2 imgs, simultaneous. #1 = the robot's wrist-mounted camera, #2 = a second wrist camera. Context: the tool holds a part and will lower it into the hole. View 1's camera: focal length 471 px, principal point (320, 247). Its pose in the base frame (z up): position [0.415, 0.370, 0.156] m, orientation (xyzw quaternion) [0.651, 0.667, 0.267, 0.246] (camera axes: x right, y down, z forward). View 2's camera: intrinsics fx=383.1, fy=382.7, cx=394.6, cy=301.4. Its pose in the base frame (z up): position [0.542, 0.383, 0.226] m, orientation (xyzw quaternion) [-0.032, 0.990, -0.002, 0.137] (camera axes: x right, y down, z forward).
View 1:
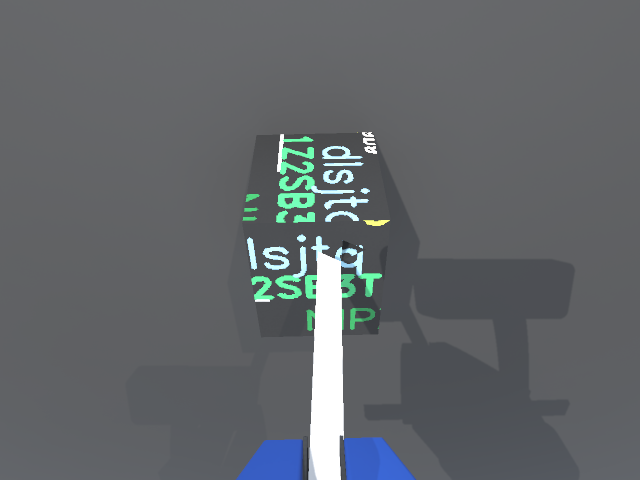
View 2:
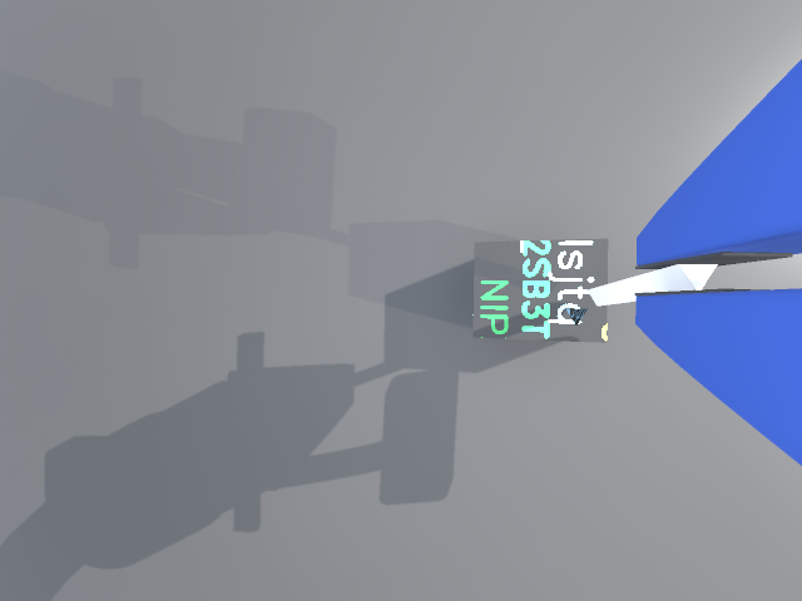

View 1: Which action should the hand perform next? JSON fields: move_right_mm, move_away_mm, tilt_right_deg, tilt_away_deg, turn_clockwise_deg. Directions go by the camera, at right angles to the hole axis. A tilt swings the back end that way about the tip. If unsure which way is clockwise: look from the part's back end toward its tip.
{"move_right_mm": 7.4, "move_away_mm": 5.9, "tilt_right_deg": 2, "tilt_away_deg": 4, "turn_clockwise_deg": 0}
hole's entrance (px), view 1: (350, 250)
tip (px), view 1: (325, 261)
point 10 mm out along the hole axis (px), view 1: (352, 273)
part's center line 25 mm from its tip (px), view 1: (324, 328)
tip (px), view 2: (597, 295)
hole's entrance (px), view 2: (576, 314)
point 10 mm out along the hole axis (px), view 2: (581, 314)
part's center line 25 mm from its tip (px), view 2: (621, 290)
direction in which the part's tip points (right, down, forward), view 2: [0.20, 0.05, 0.98]
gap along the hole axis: 10 mm
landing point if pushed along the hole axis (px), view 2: (591, 296)
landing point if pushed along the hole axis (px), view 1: (324, 237)
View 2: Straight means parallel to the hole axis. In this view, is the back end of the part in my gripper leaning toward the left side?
No
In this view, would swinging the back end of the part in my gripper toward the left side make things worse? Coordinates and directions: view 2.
No
